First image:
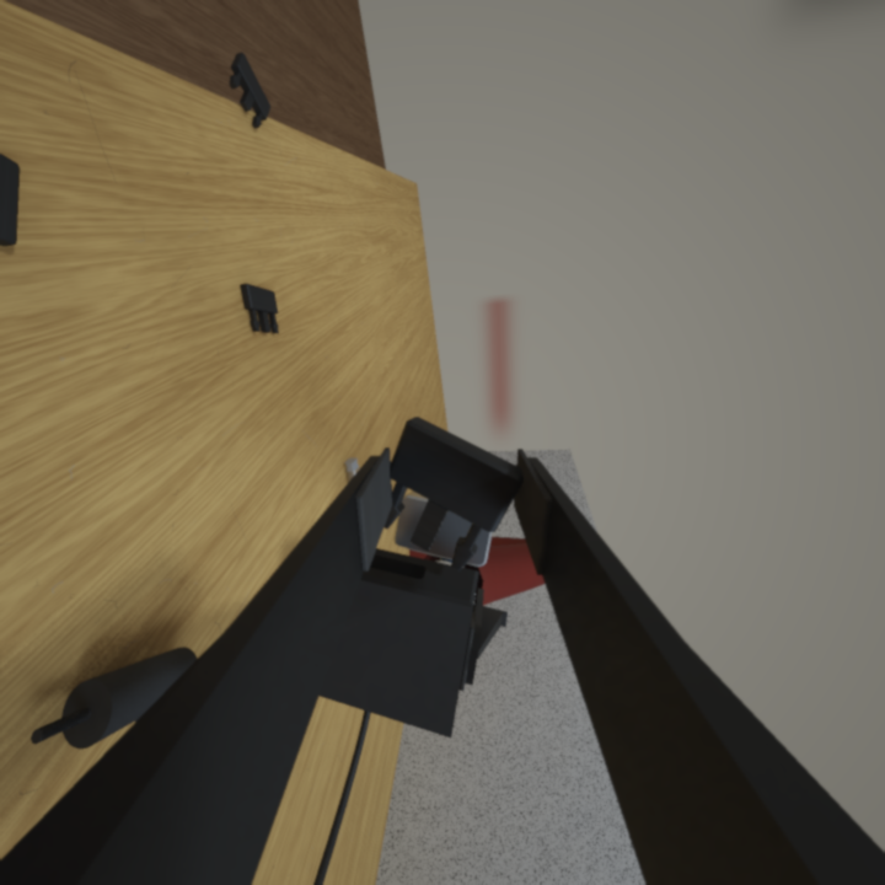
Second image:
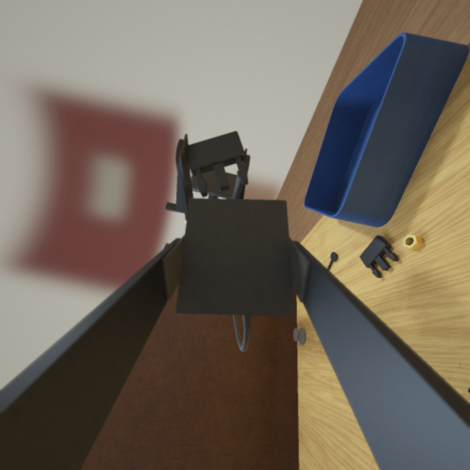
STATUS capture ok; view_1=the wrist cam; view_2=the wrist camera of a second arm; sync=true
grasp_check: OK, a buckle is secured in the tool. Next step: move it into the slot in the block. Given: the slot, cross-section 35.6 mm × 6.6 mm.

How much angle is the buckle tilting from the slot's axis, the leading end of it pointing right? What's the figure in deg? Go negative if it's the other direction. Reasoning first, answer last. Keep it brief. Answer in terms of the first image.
Leading end at (421,543)
30 mm back along its center line: (454,470)
If it were straight, that would be at (428,461)
The difference has a component of 26.0 px right
At about 3.24 px/mm, that's 26.0 / 3.24 = 8.0 mm
Its tail end leans asin(8.0 / 30) = 15° that way, so its leading end points left
Answer: -15
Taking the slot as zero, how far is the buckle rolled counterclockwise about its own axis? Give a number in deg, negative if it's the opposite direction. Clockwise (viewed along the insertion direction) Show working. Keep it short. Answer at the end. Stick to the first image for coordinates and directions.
Across its leading end, its midline runs from (382,521) to (461,566)
Matched to the slot, that would run from (380,523) to (462,563)
So it's rolled about 6° clockwise
Answer: -6
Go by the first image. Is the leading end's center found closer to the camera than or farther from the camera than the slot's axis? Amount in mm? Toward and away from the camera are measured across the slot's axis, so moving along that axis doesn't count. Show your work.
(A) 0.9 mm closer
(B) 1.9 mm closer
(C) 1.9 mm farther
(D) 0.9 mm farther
The first image: leading end at (421,543), slot at (375,561)
The second image: leading end at (224,188), slot at (247,204)
Let g be the gap along the axis, d the offset away from the first image's camera, and s the offset to the right in the first image
s ≈ 15.1 mm
In the first image it looks 5.4 mm out along the axis: 0.77 g + 0.64 d - 0.05 s = 5.4
In the second image it looks -14.7 mm across the axis (right is positive): 0.35 d - 0.93 s = -14.7
Solving: g = 9.6 mm, d = -1.9 mm
Answer: B
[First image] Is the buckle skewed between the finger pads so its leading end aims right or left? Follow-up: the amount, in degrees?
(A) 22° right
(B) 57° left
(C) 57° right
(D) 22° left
D
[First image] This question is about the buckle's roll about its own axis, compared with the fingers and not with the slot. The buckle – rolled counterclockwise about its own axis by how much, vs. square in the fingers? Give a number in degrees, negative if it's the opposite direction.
-17
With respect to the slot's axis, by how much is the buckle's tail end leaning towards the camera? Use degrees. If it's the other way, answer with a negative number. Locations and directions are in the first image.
5
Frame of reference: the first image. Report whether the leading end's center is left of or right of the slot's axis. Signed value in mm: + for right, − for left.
15.1
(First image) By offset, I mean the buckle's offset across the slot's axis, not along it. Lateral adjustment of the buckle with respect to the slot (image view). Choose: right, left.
Left
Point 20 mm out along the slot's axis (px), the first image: (377,511)
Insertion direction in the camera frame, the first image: [-0.10, 0.94, 0.33]
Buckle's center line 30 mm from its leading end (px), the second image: (214,152)
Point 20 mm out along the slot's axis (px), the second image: (248,177)
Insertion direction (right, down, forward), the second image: [-0.03, 0.95, -0.30]
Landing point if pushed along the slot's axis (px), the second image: (224,201)
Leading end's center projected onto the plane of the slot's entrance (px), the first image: (419,565)
